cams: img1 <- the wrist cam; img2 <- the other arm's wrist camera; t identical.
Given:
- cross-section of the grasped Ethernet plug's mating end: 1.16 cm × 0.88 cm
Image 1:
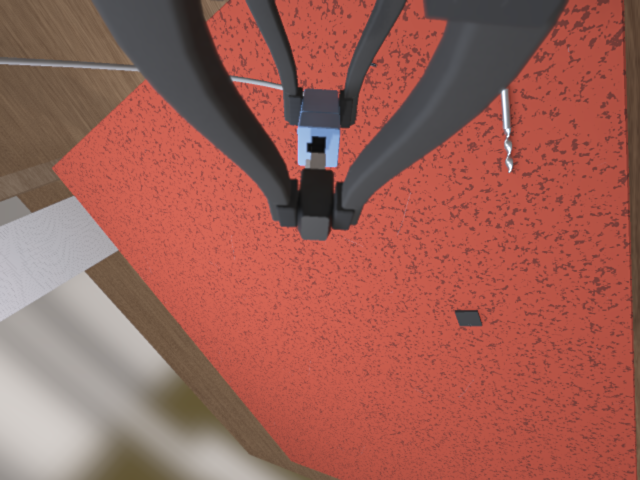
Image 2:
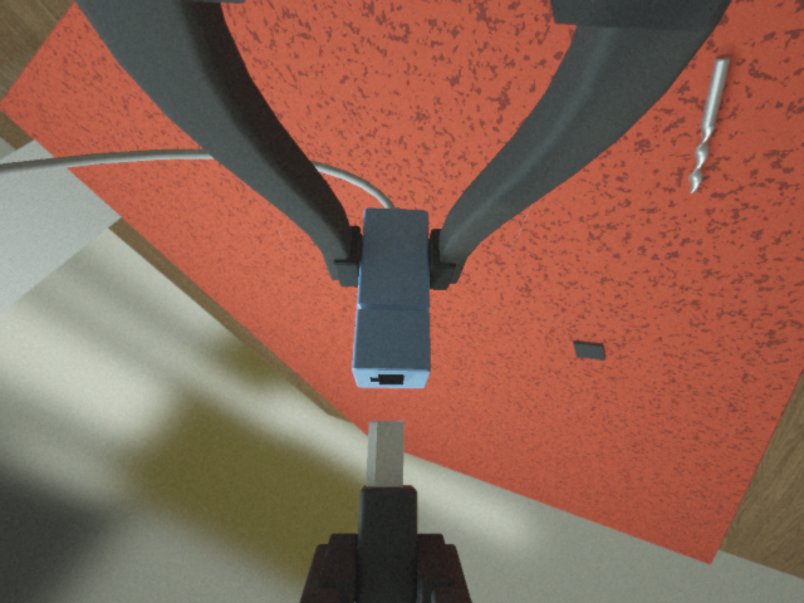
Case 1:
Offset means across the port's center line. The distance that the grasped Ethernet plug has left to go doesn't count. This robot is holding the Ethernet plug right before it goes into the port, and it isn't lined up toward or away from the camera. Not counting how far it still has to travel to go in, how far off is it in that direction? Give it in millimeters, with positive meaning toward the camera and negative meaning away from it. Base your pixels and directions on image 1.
-2 mm

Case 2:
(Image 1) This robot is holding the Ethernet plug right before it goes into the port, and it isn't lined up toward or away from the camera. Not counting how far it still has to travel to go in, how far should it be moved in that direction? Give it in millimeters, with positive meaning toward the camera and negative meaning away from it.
+2 mm

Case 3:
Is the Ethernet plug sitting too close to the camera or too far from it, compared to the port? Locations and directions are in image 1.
Too far

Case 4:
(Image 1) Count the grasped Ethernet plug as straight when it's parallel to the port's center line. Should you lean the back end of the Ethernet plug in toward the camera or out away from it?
toward
